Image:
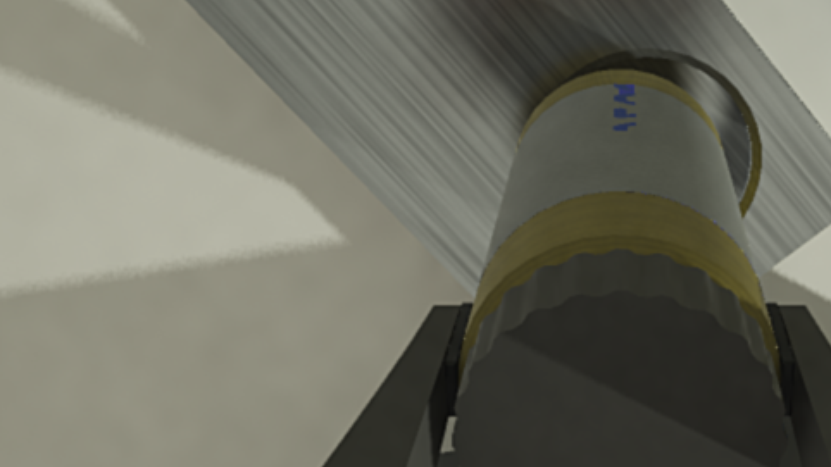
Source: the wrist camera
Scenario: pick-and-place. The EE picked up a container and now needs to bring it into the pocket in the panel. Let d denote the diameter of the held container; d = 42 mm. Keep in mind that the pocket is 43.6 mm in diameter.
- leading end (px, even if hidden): (619, 168)
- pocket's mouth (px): (645, 163)
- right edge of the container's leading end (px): (712, 154)
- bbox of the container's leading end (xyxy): [526, 77, 713, 254]
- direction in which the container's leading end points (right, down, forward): [0.00, -0.35, 0.94]
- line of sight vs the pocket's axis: 19°
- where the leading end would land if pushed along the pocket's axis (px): (619, 165)
